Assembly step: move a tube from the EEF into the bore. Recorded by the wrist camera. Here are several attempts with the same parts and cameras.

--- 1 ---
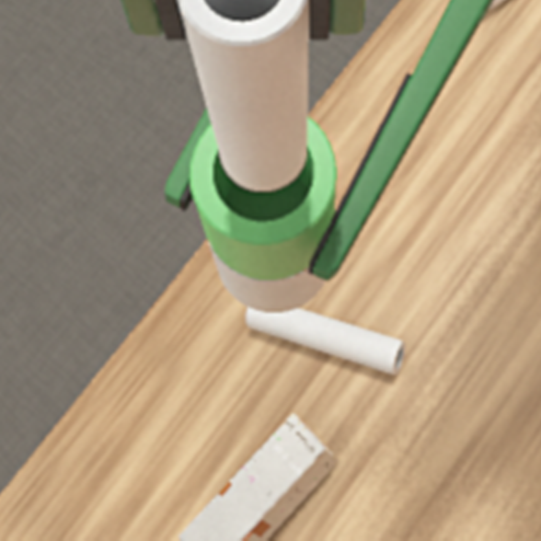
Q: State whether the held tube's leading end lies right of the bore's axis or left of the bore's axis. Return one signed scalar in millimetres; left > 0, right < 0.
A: -0.5
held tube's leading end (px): (263, 147)

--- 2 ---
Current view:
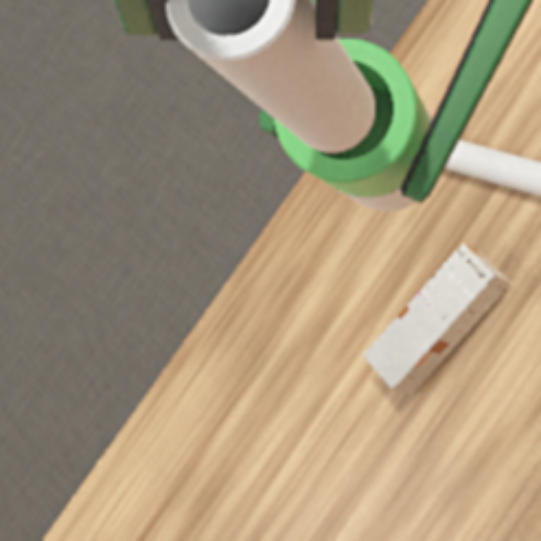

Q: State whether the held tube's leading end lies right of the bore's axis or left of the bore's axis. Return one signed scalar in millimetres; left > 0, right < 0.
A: -0.1
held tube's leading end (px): (331, 108)
